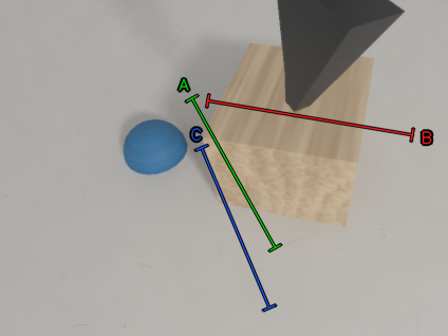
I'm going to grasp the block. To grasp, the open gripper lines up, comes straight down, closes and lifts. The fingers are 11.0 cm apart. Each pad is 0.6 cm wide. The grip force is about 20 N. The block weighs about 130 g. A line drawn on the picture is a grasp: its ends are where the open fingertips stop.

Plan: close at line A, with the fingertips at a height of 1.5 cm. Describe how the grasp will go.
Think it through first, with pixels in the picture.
Open fingertips: (191, 98) and (275, 247)
Way in: clear.
The fingers overlap it by 3.4 cm from their tips.
They meet a corner or a slope.
That's too steep for friction to hold.
Answer: It slips out as the fingers close.
